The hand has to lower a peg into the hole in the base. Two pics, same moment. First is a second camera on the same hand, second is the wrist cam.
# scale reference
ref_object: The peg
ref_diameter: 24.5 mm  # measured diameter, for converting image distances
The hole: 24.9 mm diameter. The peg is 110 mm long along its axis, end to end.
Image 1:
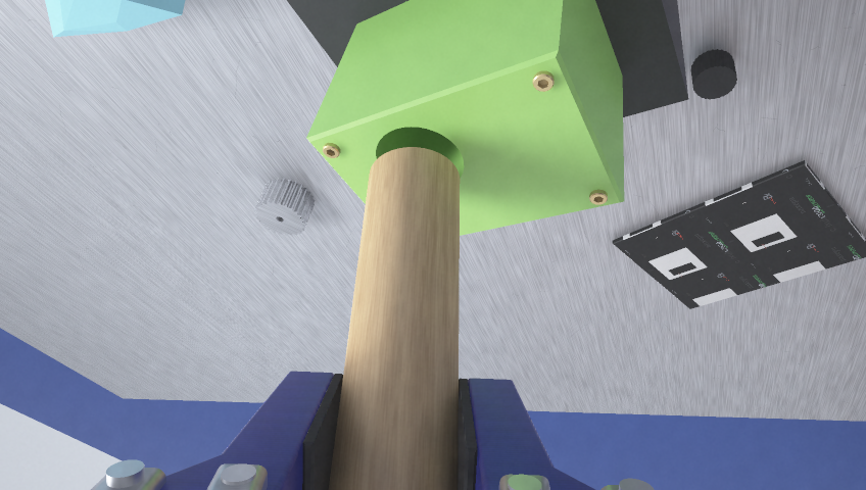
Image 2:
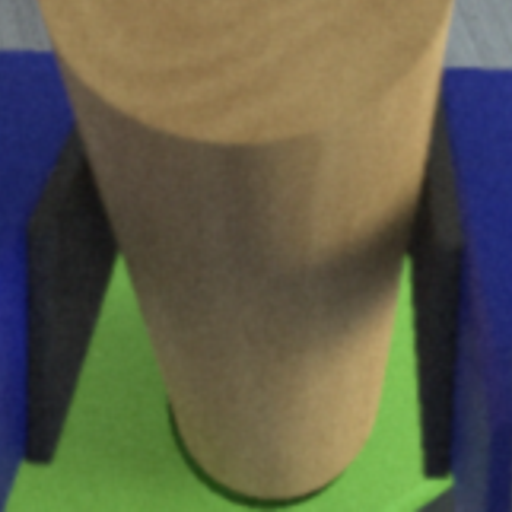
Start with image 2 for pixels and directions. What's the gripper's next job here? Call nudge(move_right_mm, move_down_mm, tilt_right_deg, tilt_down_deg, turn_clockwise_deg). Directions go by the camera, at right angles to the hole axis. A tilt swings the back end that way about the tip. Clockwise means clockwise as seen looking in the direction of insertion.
nudge(0.0, 0.0, 8, 0, 0)
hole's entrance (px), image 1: [419, 161]
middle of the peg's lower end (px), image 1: [414, 180]
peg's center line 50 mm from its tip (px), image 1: [403, 347]
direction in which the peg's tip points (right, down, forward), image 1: [0.03, -0.81, 0.58]
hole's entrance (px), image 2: [269, 396]
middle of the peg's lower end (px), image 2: [276, 383]
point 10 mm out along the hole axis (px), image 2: [280, 378]
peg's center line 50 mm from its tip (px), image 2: [268, 255]
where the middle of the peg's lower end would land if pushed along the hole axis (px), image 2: [269, 396]
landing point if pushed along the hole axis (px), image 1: [419, 161]

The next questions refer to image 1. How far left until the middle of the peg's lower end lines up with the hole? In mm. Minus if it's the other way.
0
